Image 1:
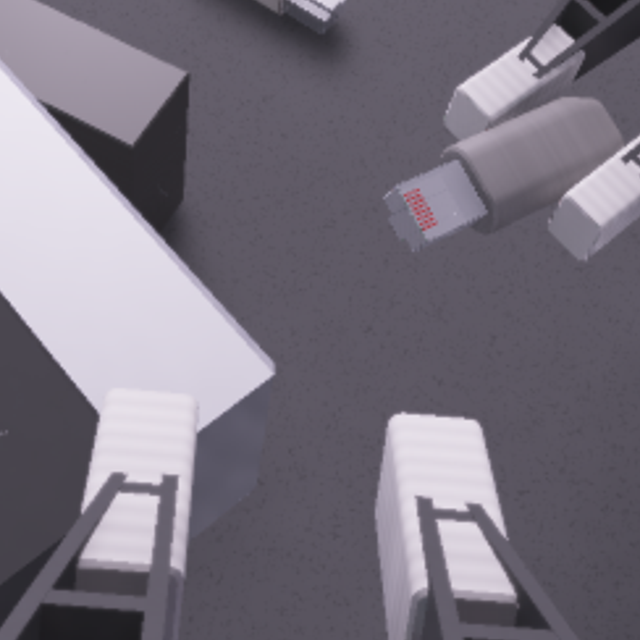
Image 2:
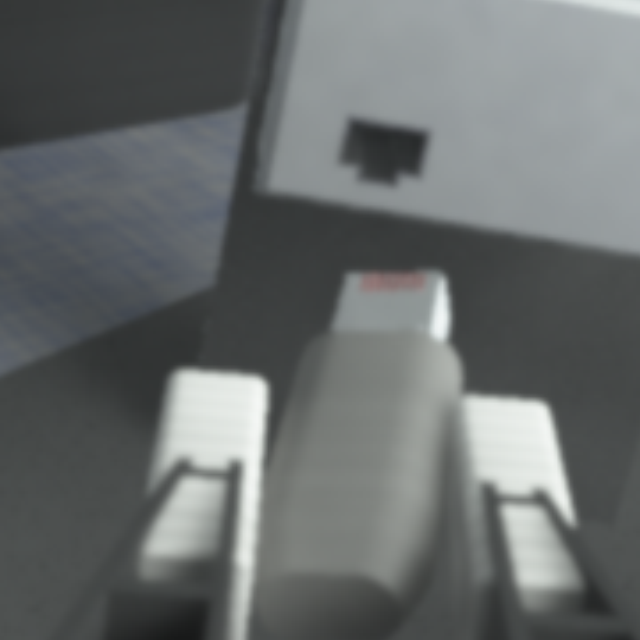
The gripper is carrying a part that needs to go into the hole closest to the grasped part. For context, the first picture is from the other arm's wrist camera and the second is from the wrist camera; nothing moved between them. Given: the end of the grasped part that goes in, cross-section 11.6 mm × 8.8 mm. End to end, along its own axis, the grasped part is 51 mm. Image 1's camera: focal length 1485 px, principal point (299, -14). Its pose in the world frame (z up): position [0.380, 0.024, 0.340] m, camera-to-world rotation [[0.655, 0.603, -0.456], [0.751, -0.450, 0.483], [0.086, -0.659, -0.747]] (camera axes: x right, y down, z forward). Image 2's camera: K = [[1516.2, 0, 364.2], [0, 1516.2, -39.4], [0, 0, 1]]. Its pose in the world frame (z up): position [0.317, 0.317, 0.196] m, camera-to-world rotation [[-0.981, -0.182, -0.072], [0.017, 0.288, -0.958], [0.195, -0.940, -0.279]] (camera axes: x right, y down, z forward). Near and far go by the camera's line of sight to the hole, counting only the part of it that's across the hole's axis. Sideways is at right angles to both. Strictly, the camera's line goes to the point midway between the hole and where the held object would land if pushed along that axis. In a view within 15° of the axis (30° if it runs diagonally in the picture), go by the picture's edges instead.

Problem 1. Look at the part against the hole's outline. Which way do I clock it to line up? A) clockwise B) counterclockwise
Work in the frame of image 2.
A
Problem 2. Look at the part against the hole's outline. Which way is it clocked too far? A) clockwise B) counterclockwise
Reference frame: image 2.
B
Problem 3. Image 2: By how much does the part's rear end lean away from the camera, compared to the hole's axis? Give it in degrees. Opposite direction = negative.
4
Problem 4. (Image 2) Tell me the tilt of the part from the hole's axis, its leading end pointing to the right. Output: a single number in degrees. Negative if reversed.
10
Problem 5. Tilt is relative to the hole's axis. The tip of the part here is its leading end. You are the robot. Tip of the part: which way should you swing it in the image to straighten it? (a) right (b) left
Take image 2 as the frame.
b
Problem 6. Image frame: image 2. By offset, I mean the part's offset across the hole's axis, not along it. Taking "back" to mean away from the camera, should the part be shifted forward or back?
back
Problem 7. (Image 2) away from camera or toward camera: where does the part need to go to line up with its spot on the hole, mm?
away from camera, 1.6 mm
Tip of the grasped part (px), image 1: (404, 219)
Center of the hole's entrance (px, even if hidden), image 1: (200, 372)
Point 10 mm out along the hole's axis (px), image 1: (245, 339)
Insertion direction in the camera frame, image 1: [-0.75, 0.45, -0.48]
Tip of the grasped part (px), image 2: (398, 295)
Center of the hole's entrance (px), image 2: (384, 147)
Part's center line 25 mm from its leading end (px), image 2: (368, 427)
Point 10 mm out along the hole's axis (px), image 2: (386, 175)
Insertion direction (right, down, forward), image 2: [-0.02, -0.29, 0.96]
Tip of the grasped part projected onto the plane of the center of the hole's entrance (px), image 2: (386, 137)
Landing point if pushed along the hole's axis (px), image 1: (201, 368)
